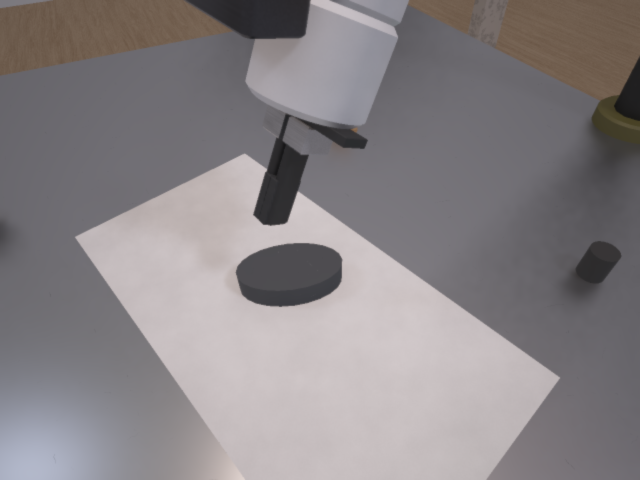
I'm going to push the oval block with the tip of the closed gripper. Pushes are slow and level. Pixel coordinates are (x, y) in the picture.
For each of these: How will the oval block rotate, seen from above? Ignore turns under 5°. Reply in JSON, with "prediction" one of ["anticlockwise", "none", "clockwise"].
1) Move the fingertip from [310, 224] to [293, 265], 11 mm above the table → {"prediction": "none"}
